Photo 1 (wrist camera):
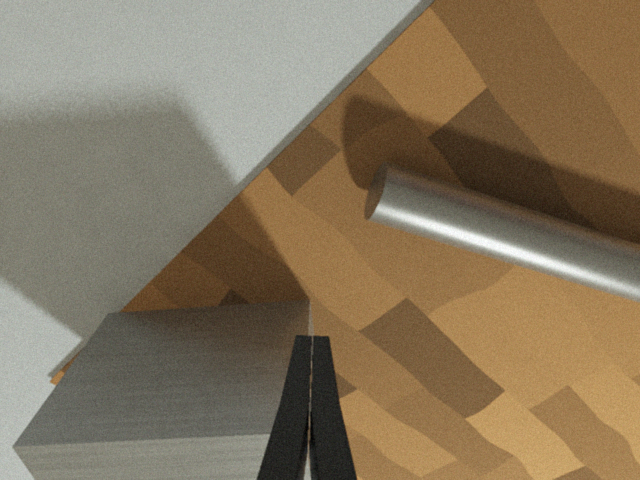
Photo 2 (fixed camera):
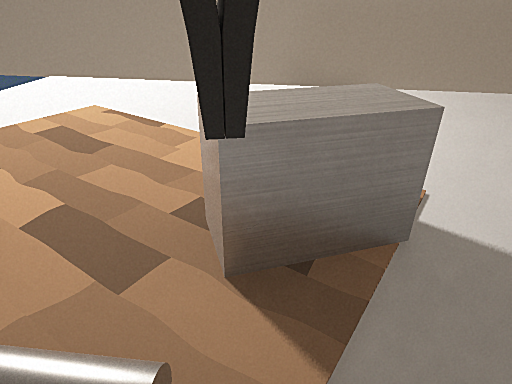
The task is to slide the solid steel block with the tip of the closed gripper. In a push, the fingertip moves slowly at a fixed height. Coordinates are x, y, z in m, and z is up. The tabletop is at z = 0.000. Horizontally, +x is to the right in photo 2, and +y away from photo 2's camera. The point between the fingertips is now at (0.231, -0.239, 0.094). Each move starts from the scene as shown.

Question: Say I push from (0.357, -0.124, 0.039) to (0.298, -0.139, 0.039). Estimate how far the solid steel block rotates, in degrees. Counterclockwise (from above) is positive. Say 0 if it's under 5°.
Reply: 0

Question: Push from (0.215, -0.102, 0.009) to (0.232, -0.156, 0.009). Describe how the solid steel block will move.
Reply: It slides, and turns counterclockwise by about 30° (seen from above).

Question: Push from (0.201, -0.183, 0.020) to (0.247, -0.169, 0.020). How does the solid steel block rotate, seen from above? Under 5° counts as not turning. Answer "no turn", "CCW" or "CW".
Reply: CCW

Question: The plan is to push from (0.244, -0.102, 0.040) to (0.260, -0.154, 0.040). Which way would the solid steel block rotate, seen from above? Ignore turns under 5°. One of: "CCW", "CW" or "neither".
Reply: CCW

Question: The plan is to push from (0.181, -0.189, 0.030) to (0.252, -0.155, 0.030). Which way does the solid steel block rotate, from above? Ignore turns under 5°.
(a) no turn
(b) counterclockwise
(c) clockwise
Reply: a

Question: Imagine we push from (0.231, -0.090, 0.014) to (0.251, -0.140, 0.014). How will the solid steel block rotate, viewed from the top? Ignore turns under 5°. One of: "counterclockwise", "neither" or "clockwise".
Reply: counterclockwise

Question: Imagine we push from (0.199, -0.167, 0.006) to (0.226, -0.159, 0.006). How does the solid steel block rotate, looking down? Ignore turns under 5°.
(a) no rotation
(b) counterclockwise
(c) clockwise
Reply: a

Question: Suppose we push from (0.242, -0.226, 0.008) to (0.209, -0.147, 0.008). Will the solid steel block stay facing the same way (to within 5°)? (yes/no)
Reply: no

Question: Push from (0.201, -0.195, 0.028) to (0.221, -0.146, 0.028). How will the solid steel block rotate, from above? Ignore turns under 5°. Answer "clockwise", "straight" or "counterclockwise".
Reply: clockwise
